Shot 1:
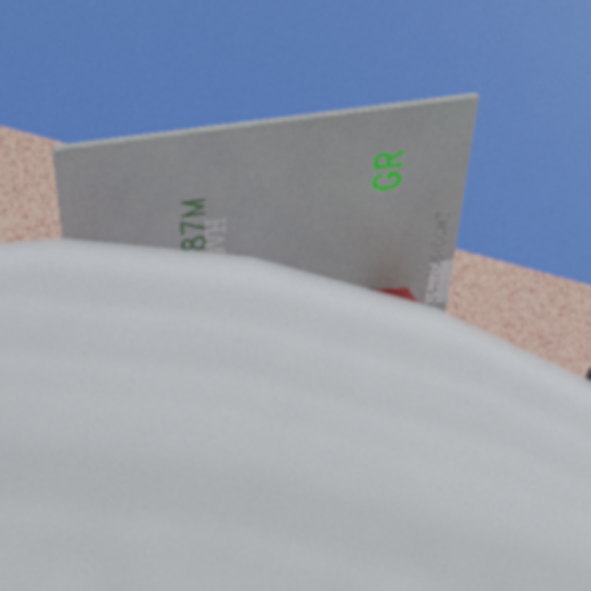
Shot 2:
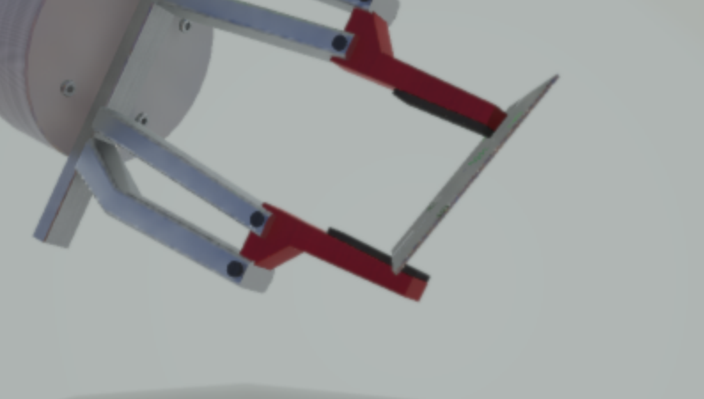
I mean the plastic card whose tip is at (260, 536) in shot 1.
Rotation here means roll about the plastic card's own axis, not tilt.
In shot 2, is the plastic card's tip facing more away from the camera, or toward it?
toward
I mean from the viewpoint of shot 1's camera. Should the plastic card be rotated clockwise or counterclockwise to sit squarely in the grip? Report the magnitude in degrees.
14 degrees clockwise
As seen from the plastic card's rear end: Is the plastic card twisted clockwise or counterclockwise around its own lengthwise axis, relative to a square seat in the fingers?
counterclockwise
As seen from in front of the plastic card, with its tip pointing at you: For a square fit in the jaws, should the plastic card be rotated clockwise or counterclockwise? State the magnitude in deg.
14 degrees counterclockwise
